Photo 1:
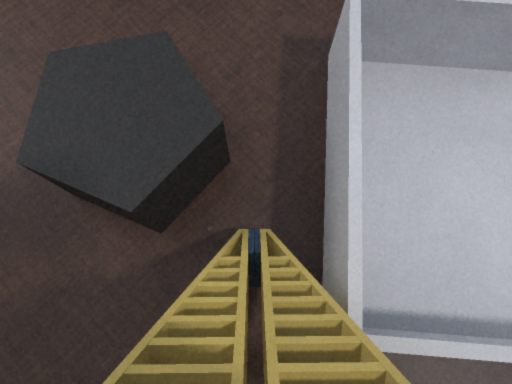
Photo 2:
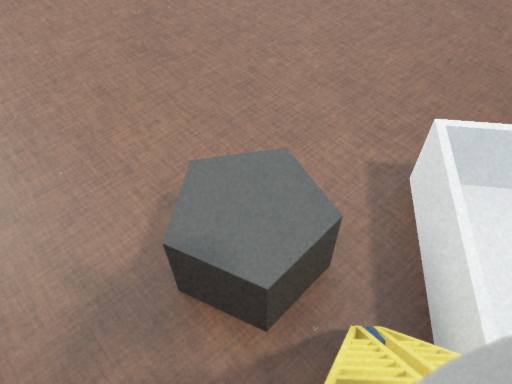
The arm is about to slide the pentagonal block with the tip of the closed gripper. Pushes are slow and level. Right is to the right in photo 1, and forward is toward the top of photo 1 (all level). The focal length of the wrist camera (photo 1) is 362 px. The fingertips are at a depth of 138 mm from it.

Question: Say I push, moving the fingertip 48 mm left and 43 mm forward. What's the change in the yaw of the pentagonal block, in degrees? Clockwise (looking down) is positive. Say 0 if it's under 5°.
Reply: 0

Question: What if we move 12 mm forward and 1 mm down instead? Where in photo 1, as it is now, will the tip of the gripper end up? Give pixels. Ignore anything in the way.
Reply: [254, 215]

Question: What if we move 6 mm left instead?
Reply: [239, 245]

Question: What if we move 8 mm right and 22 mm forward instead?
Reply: [275, 190]
